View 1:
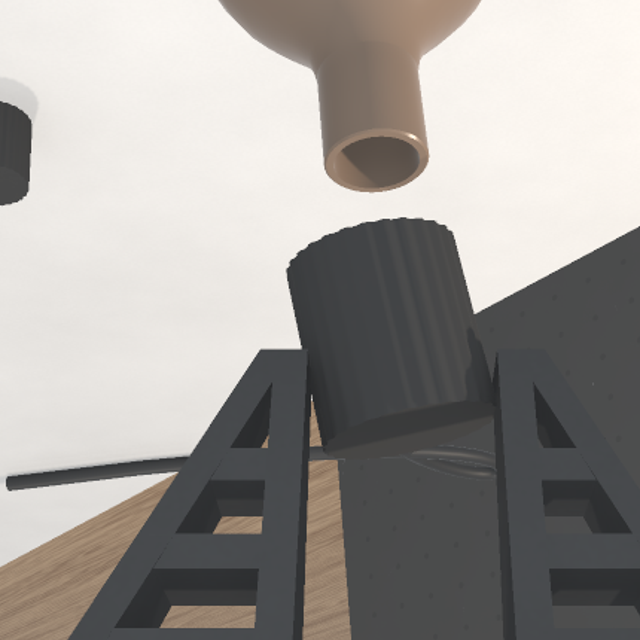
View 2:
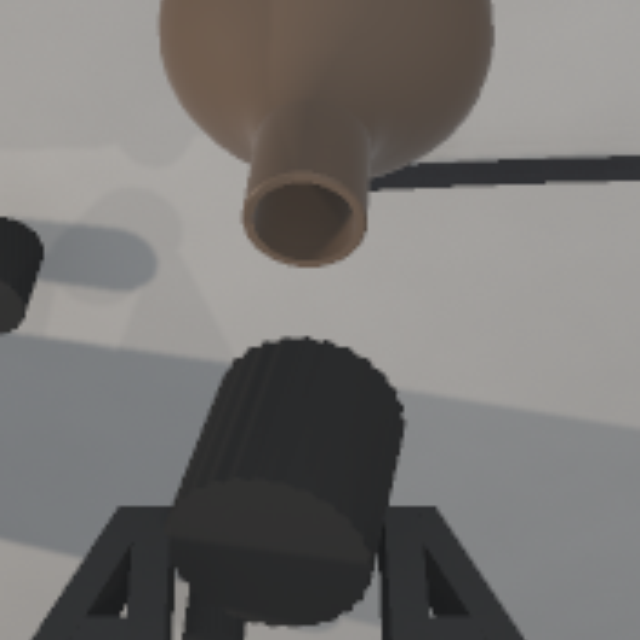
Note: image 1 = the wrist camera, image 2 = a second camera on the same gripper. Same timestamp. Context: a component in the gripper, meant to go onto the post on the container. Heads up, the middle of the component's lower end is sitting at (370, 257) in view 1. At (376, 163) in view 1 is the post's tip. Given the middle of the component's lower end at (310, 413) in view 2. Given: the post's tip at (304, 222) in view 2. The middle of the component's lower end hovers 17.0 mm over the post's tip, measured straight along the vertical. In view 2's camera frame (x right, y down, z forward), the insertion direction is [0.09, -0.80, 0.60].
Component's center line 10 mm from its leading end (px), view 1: (392, 351)
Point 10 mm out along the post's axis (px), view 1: (384, 239)
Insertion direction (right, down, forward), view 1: [-0.09, -0.90, 0.43]
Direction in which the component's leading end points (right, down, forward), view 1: [-0.22, -0.93, 0.30]
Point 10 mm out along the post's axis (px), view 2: (296, 293)
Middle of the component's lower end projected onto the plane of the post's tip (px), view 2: (322, 286)
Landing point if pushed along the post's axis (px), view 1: (357, 119)
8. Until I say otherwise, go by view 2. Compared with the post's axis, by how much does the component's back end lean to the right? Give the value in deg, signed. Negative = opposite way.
-8
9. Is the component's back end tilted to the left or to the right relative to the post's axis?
Left
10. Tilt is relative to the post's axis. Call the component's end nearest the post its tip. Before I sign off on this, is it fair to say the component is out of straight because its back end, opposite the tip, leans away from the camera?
No
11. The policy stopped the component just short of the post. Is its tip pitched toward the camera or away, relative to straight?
Its tip is pitched away from the camera.
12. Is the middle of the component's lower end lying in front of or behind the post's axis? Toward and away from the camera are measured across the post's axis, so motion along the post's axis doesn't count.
Behind
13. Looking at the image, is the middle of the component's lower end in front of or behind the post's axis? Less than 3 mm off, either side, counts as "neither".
Behind
